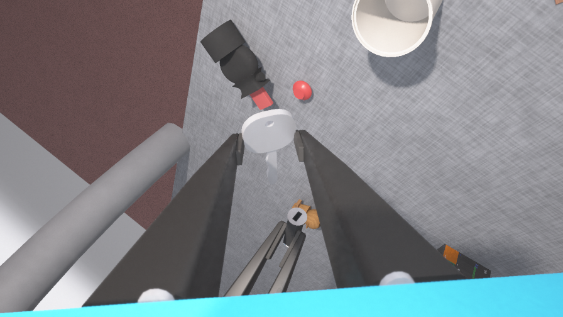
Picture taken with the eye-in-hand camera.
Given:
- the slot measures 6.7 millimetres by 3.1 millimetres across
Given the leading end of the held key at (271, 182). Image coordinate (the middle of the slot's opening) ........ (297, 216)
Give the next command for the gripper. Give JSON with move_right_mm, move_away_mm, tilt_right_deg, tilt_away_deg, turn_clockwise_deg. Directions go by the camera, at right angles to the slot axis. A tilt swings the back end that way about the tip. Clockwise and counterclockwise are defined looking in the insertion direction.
{"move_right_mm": 18.1, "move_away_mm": -9.6, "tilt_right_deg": 5, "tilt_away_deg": 3, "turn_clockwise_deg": -37}
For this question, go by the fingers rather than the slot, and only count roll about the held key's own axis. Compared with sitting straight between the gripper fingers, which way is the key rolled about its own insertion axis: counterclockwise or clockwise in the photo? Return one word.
counterclockwise
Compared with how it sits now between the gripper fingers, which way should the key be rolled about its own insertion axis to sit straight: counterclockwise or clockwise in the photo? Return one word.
clockwise
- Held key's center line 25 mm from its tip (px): (270, 157)
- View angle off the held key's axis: 32 degrees
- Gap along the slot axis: 17 mm
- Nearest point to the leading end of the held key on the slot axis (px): (300, 202)
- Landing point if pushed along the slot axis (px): (270, 197)
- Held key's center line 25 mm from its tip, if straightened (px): (274, 156)
